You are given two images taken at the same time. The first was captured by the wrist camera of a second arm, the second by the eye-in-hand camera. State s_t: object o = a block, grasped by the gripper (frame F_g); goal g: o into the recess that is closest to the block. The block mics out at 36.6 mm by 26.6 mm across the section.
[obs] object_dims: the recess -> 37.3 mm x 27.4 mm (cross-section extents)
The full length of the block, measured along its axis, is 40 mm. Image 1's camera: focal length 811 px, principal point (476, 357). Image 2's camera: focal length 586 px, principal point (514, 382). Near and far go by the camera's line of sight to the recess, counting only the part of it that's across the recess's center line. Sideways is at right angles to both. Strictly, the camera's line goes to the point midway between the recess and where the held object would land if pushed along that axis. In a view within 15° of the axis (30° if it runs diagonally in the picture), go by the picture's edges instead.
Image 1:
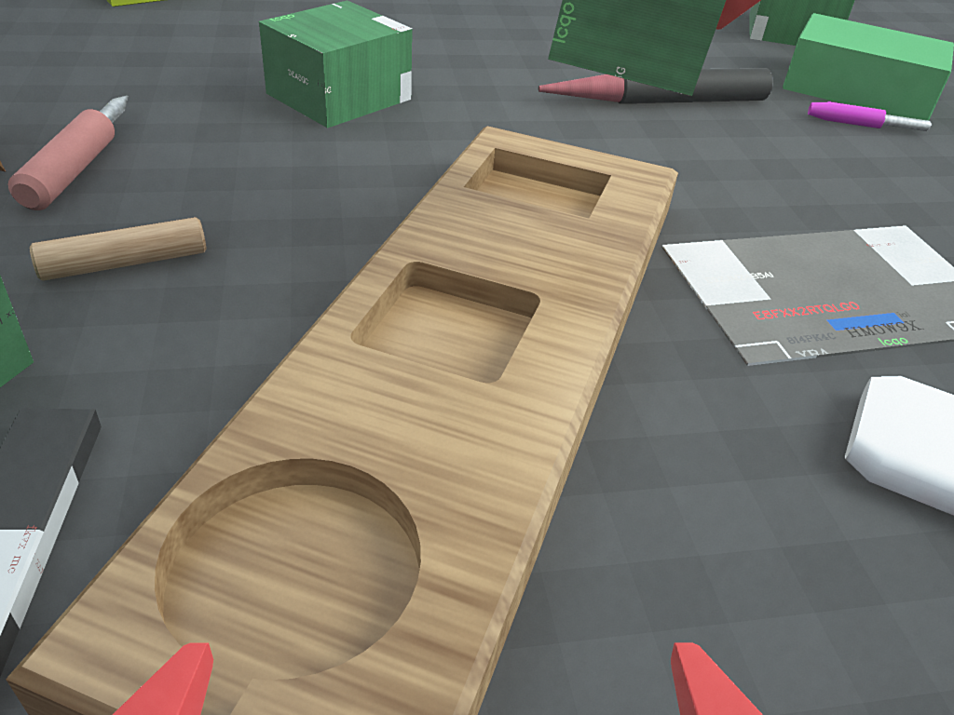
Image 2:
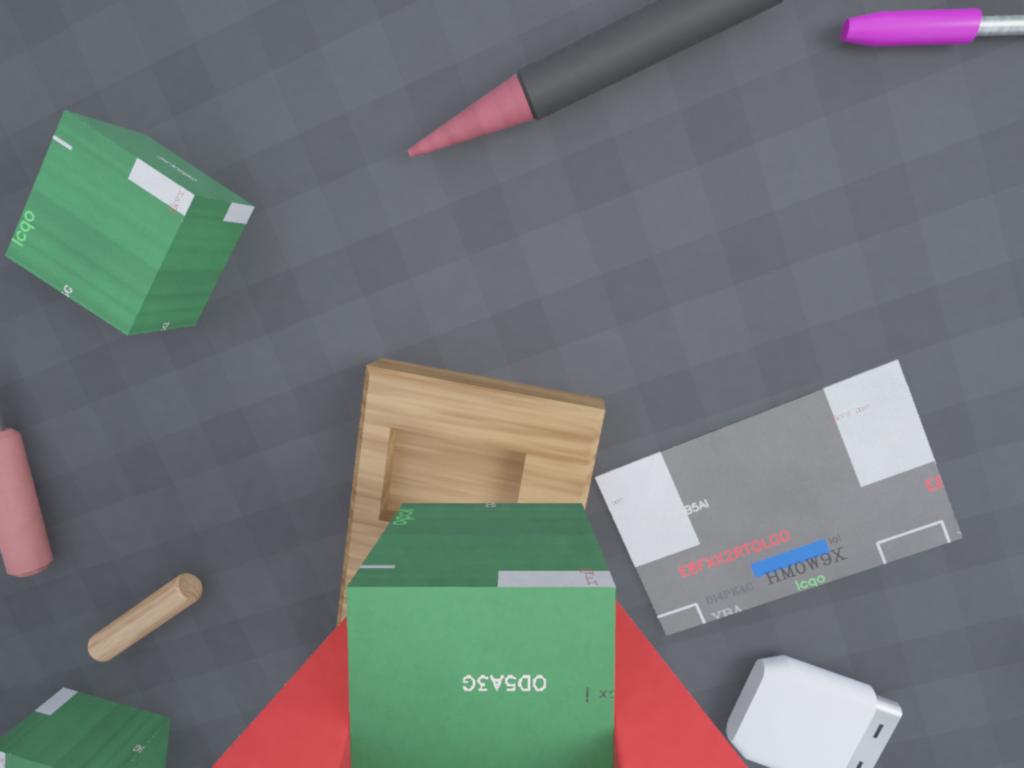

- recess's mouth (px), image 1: (539, 181)
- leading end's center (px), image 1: (620, 64)
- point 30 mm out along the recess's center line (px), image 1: (552, 81)
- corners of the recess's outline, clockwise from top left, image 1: (494, 147), (611, 175), (589, 218), (463, 187)
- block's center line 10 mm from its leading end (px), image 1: (632, 24)
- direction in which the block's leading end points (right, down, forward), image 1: [-0.20, 0.79, 0.57]
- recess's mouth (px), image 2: (450, 487)
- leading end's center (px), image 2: (492, 566)
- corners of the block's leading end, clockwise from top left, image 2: (402, 502), (581, 502), (580, 628), (404, 628)
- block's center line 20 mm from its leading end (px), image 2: (488, 611)
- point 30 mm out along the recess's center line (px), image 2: (421, 537)
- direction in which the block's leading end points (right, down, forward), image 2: [0.00, -0.08, 1.00]
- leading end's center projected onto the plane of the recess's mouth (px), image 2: (513, 496)
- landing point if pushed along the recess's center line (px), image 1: (596, 193)

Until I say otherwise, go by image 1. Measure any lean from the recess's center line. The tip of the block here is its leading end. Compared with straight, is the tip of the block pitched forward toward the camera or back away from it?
The tip is pitched forward toward the camera.

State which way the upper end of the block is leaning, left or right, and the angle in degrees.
Right, 6 degrees

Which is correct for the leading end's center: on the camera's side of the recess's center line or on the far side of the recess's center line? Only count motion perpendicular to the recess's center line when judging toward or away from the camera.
camera's side

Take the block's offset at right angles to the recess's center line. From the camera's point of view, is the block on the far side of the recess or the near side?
The near side

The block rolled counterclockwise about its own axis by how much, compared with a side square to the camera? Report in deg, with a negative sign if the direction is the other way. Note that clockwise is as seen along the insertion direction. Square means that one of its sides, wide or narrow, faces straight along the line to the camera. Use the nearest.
+3

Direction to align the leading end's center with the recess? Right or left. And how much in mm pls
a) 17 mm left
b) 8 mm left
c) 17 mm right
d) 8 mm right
a

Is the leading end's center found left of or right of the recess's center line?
right

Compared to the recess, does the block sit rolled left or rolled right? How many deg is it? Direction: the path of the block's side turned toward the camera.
10 degrees right

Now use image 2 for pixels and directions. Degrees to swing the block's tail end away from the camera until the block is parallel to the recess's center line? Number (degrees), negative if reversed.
+8

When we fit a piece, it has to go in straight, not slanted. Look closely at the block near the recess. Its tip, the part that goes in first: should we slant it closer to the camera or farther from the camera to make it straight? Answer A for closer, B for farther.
A
